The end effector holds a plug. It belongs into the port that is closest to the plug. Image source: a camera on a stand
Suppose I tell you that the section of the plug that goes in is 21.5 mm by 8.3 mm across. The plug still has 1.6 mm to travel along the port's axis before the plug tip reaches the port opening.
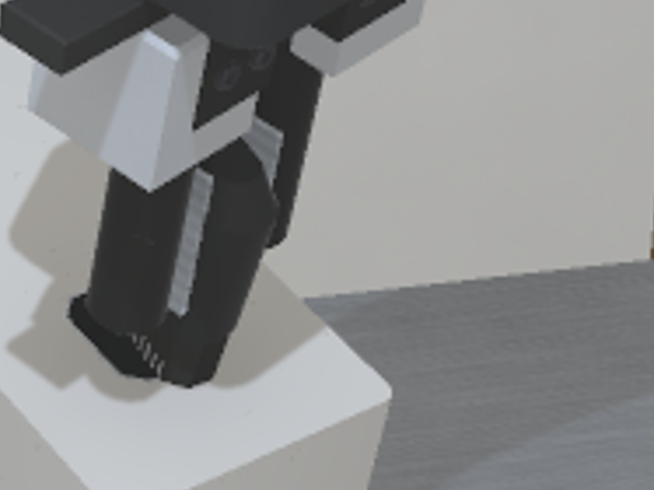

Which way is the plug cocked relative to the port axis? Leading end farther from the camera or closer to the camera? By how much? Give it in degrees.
6.0 degrees farther
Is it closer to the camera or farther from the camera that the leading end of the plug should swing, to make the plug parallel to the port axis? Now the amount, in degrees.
6.0 degrees closer
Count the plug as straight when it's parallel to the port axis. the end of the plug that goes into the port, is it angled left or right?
left
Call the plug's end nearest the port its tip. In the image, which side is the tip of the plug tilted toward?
Left
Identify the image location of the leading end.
[156, 340]
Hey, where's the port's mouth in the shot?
[114, 336]
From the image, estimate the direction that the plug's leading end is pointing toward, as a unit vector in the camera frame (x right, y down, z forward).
[-0.23, 0.76, 0.61]
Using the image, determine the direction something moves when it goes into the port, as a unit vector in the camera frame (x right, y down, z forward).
[-0.15, 0.84, 0.53]
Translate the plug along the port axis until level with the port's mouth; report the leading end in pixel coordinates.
[154, 347]
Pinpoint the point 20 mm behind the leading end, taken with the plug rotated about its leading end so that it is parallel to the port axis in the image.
[175, 247]
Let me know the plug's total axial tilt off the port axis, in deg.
8.0
